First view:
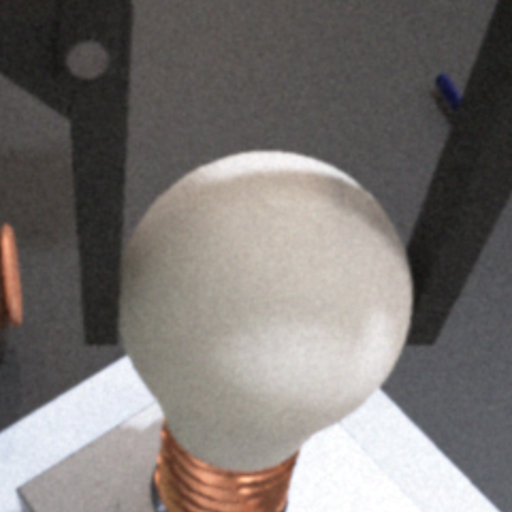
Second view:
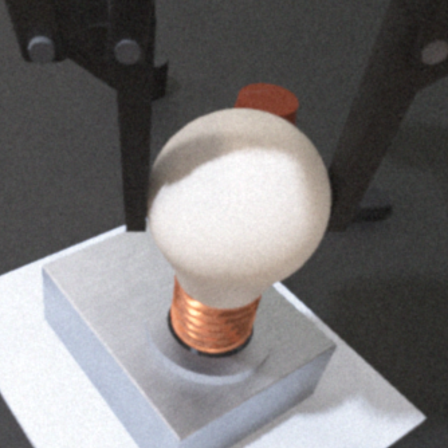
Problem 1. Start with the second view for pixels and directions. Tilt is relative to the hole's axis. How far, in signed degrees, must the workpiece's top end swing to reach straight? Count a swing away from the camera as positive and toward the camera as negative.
+8°
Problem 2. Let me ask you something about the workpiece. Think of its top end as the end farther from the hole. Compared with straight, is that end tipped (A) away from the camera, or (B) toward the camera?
B
